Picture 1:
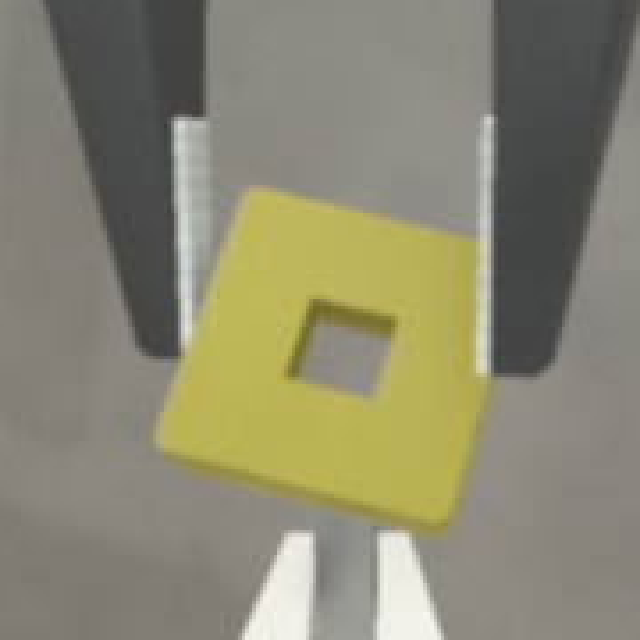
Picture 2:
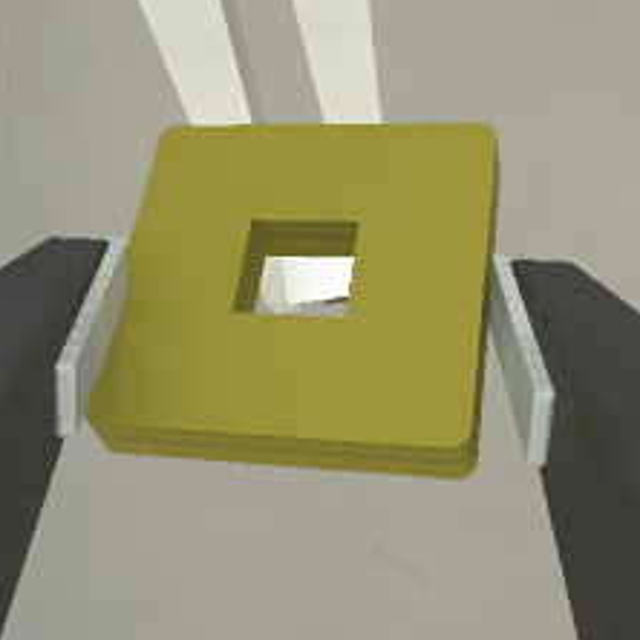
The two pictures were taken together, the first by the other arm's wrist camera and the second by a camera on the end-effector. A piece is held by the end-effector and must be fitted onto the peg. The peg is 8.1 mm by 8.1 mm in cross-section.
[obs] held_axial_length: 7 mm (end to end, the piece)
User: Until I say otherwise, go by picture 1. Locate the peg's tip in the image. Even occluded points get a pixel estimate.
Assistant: [344, 478]

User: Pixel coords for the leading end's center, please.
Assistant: [345, 370]

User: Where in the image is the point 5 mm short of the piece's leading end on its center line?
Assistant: [342, 353]

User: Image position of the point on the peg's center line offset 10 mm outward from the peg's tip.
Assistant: [341, 415]

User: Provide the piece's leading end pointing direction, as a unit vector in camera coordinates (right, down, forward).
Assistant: [0.04, 0.27, 0.96]

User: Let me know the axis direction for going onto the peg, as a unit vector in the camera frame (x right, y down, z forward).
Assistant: [0.01, 0.76, 0.65]

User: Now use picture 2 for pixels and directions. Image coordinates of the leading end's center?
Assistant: [308, 302]

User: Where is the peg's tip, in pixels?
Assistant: [317, 264]

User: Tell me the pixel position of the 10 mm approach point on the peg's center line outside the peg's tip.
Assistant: [309, 262]

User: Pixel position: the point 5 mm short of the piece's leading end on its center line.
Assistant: [299, 275]

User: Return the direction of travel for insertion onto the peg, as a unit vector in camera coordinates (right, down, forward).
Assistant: [0.16, 0.08, 0.98]

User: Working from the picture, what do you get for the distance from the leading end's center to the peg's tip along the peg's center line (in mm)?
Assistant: 14 mm

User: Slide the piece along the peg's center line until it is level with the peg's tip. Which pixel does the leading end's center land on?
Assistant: [321, 300]

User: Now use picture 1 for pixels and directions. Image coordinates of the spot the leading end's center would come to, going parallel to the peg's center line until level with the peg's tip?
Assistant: [349, 460]

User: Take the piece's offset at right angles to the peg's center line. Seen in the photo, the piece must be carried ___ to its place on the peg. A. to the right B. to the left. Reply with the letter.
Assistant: B

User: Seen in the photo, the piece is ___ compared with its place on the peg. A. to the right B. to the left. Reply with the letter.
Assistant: A

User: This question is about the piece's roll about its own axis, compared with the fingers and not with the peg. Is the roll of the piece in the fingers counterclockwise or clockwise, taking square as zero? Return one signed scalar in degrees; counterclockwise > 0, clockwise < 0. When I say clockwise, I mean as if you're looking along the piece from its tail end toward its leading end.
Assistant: -6.7

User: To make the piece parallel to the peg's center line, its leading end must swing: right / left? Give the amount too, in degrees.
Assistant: left, 3.3°

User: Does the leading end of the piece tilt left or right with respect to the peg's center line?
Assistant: right

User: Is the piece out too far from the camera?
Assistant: Yes

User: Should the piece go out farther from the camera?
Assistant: No

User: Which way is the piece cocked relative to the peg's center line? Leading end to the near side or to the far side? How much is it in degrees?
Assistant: far side, 33.6°

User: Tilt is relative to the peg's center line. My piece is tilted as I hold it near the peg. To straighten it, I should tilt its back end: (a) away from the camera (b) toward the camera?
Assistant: a

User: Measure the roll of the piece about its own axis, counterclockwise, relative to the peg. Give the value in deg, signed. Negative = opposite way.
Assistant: -12.0

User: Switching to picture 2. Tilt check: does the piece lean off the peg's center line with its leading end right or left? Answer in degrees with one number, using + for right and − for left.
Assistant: 5.8
